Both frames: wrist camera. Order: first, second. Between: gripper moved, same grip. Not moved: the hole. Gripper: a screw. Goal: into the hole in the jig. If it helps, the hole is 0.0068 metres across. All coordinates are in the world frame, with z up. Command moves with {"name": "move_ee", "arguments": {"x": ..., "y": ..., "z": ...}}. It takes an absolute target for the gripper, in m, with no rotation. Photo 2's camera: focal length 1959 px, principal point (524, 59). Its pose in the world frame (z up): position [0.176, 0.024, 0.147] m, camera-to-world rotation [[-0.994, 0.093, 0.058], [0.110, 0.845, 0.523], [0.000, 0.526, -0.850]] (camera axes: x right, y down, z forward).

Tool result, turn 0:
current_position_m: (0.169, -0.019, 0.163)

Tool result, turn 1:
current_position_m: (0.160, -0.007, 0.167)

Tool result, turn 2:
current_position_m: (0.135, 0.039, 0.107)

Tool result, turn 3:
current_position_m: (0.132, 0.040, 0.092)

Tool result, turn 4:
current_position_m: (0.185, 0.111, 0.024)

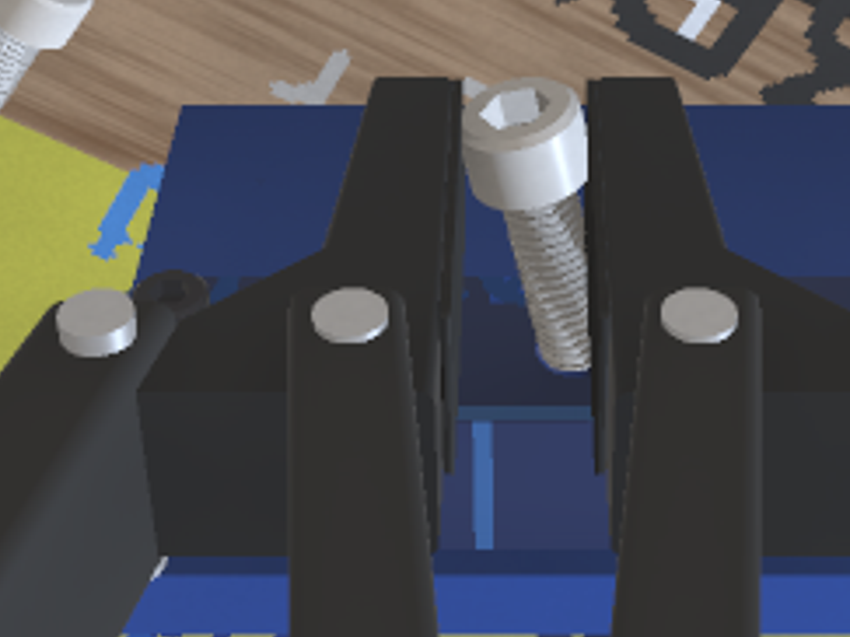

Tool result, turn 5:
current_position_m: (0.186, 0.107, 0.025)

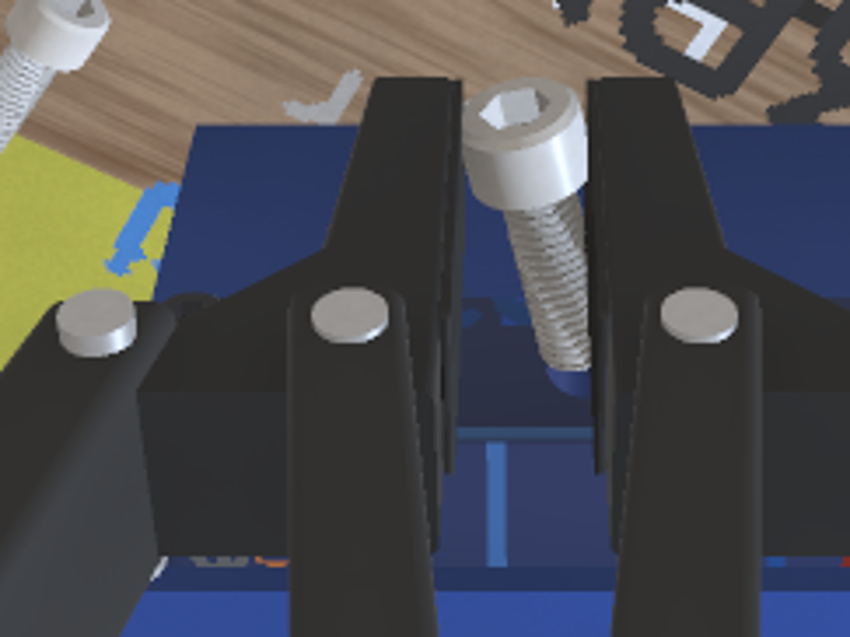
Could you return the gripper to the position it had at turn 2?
{"name": "move_ee", "arguments": {"x": 0.135, "y": 0.039, "z": 0.107}}
